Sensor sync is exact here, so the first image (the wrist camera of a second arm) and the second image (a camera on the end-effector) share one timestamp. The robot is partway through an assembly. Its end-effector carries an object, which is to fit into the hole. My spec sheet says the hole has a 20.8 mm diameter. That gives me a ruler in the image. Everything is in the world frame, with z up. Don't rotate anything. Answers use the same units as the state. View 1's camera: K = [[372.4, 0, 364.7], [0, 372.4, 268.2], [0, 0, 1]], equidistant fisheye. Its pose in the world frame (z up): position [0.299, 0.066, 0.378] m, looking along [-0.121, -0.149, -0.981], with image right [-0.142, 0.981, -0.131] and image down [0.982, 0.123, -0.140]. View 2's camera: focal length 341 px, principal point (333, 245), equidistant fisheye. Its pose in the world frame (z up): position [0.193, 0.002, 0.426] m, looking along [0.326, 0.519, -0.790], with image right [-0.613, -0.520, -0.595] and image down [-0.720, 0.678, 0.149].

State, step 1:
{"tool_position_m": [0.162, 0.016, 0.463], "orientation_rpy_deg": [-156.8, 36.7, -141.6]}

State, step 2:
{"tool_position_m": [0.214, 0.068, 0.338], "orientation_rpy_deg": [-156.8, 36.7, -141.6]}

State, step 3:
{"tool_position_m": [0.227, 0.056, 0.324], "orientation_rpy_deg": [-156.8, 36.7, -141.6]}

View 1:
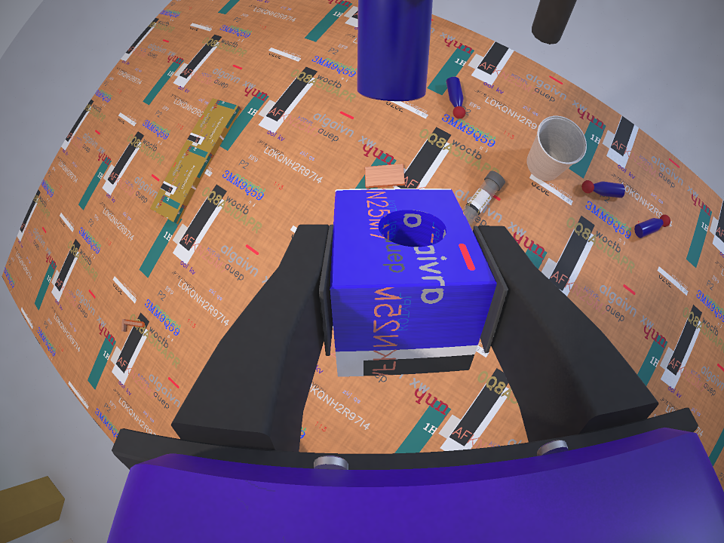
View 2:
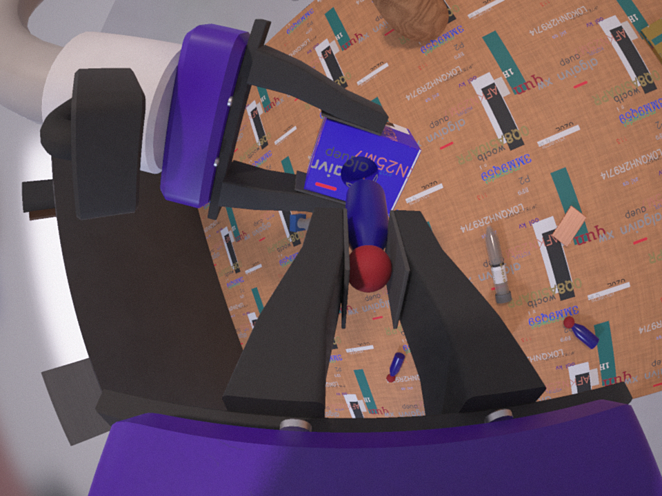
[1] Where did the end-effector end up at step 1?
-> [0.162, 0.016, 0.463]

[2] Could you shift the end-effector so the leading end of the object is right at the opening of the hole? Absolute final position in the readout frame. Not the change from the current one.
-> [0.252, 0.063, 0.291]

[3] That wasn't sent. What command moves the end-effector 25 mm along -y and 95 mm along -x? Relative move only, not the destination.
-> [-0.095, -0.025, 0.000]
